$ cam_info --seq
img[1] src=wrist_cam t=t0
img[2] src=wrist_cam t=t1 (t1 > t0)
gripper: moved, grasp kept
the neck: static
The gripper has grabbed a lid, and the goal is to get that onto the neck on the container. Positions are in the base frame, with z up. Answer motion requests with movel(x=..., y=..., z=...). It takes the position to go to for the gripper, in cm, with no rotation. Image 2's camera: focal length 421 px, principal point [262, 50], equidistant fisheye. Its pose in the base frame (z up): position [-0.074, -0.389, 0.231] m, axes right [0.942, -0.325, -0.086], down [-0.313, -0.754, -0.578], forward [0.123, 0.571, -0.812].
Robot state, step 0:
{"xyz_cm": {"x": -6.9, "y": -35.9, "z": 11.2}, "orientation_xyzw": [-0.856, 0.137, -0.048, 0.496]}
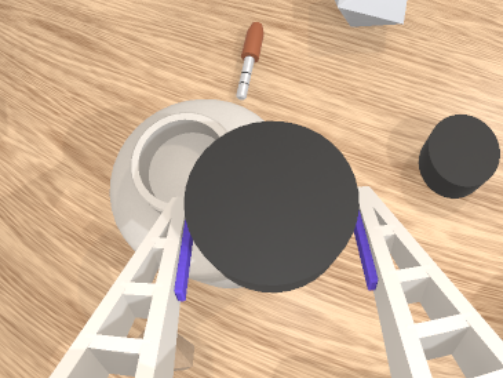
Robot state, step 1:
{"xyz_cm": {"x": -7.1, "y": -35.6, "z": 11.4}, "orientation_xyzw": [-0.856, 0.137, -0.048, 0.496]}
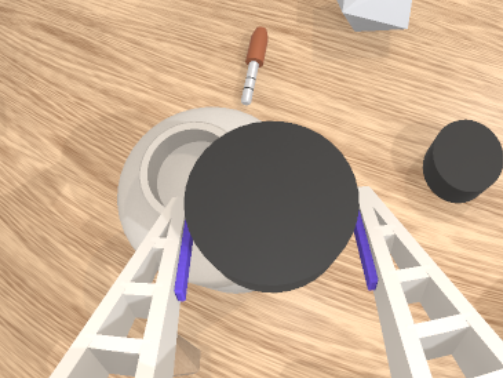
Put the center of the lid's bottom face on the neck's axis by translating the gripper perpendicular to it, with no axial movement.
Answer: movel(x=-9.1, y=-33.0, z=11.4)
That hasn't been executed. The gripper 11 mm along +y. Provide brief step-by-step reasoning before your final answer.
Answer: Now at {"x": -7.1, "y": -35.6, "z": 11.4}
Move by {"x": 0.0, "y": 1.1, "z": 0.0}
x: -7.1 + 0.0 = -7.1
y: -35.6 + 1.1 = -34.5
z: 11.4 + 0.0 = 11.4
Final answer: movel(x=-7.1, y=-34.5, z=11.4)
